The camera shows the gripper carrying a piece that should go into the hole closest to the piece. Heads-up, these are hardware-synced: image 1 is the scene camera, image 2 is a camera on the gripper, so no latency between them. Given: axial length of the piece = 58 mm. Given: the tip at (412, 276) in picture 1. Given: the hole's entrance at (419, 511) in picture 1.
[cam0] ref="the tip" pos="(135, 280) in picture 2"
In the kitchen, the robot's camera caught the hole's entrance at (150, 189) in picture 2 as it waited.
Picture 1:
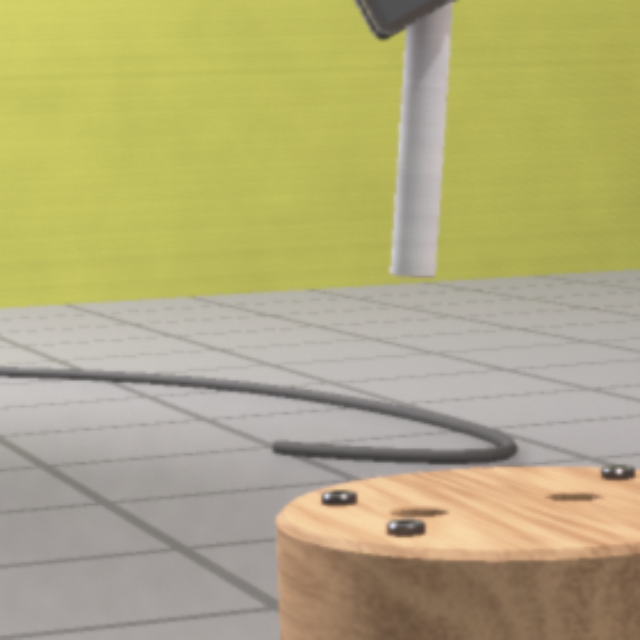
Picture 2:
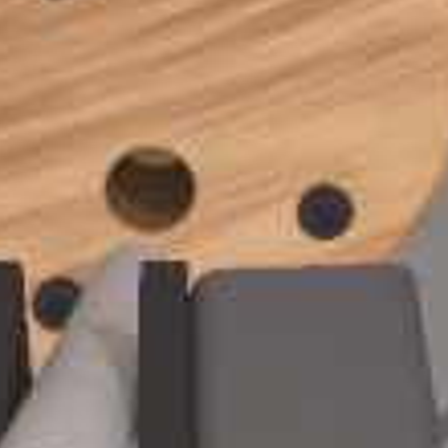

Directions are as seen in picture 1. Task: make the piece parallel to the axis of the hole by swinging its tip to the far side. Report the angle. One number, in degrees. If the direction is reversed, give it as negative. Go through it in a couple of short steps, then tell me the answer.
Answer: If it were straight, the piece would be seen about 86° from end-on
It's seen about 88° from end-on
Its rear end leans 88 - 86 = 2° to the far side, so its tip points to the near side
Final answer: 2
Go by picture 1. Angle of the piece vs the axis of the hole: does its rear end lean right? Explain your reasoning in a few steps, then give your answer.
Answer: Tip at (412, 276)
30 mm back along its center line: (428, 30)
If it were straight, that would be at (405, 29)
The difference has a component of 23.1 px right
At about 8.25 px/mm, that's 23.1 / 8.25 = 2.8 mm
Its rear end leans asin(2.8 / 30) = 5° that way, so its tip points left
Final answer: Yes
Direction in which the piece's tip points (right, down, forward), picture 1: [-0.06, 1.00, 0.04]
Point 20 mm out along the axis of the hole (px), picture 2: (145, 248)
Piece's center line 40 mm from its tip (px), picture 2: (80, 416)
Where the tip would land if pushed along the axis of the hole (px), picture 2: (145, 189)
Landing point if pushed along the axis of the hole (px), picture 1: (419, 511)
